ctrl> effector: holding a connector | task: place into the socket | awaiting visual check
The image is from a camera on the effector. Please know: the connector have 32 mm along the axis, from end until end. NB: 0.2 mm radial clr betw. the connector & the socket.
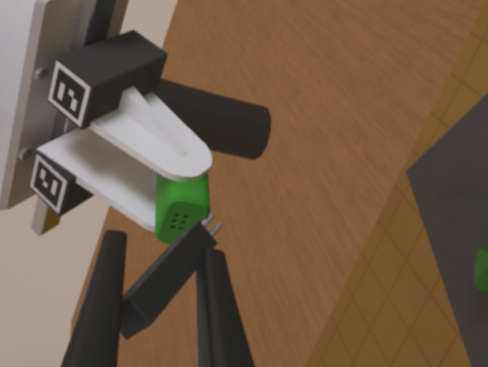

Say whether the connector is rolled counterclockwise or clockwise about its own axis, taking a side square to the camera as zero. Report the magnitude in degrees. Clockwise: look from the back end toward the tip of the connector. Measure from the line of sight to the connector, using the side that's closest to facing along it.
9° clockwise
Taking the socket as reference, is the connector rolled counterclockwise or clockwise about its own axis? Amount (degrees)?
22° clockwise
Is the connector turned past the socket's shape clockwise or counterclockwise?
clockwise
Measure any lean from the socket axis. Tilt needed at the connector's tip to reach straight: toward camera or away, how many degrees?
Toward, 13°
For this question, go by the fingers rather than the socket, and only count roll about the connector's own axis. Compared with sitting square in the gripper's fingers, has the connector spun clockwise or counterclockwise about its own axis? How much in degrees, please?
23° clockwise
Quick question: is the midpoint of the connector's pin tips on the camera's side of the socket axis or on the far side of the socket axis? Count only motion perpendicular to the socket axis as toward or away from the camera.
Camera's side
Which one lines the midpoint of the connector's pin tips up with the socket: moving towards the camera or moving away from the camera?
Away
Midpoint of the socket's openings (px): [179, 222]
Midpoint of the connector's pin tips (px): [210, 225]
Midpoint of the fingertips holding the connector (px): [162, 249]
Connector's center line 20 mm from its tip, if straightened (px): [215, 303]
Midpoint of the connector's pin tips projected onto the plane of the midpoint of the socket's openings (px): [204, 145]
